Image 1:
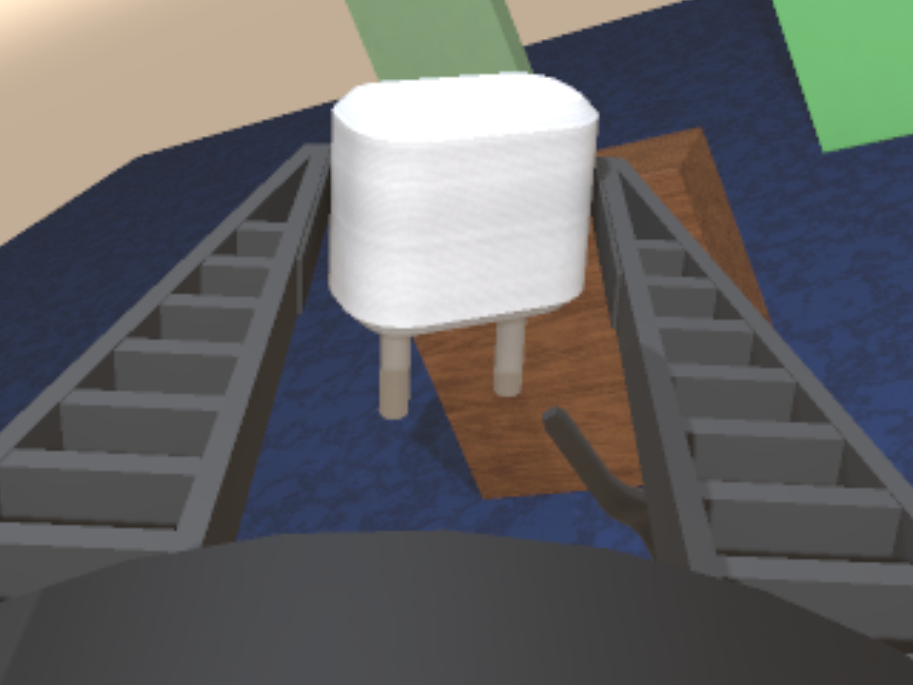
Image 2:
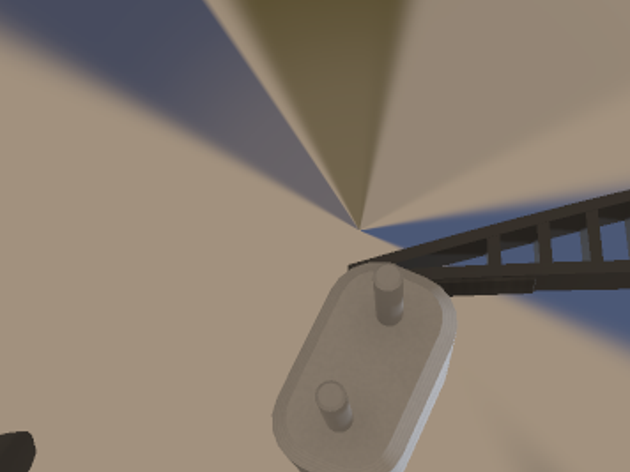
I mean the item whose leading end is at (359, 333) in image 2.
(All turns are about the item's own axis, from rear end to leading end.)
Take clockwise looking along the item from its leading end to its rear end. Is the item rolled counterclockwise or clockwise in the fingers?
clockwise
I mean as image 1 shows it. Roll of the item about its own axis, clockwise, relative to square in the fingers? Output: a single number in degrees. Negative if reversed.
-25
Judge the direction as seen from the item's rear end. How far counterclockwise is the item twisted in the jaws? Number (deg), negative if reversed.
+25
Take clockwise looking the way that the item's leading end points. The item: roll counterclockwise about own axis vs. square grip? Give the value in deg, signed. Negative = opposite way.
+25
